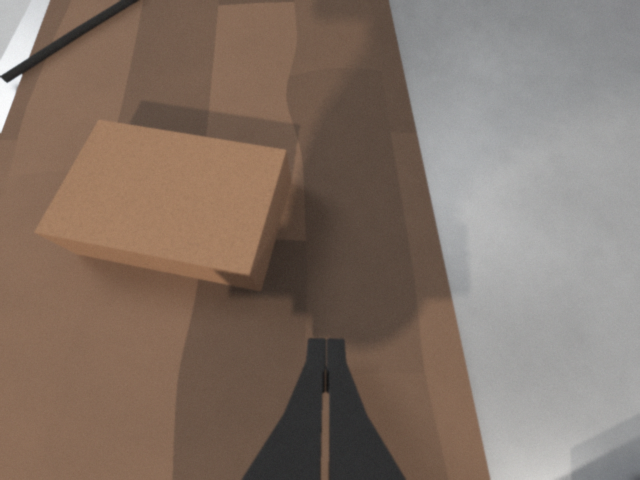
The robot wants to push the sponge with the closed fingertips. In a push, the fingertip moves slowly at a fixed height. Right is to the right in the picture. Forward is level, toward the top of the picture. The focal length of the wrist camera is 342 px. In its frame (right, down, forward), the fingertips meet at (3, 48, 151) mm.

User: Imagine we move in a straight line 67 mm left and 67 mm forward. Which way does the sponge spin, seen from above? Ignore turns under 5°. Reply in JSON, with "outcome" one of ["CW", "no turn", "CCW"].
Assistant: {"outcome": "no turn"}

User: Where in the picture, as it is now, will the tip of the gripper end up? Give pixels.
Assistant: (195, 213)

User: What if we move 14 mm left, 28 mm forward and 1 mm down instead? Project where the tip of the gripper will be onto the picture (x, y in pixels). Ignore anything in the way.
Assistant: (295, 287)

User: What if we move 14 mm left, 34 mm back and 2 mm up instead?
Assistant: (291, 437)
